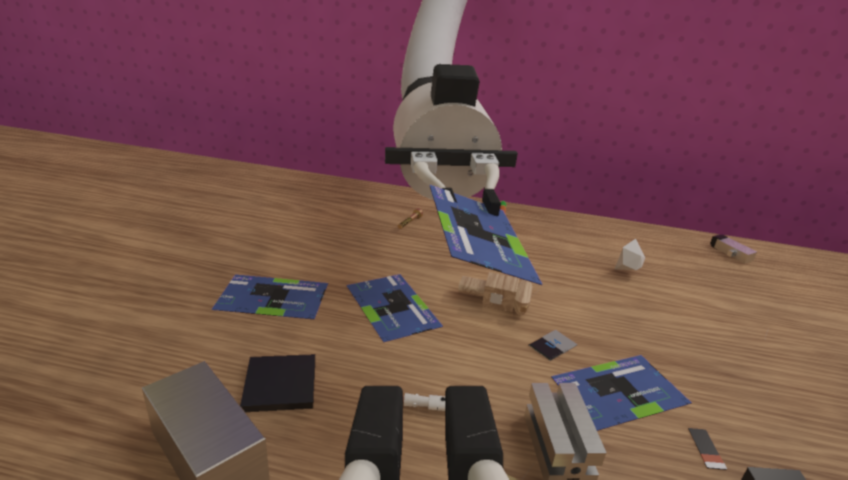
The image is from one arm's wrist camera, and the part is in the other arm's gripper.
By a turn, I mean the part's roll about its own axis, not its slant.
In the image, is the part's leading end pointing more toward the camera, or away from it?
toward
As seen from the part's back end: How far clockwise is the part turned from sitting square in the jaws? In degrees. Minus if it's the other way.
-19
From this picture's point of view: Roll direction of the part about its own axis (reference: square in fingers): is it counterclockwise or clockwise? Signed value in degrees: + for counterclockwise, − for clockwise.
-19
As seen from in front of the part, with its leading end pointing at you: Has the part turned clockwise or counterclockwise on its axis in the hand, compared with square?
clockwise
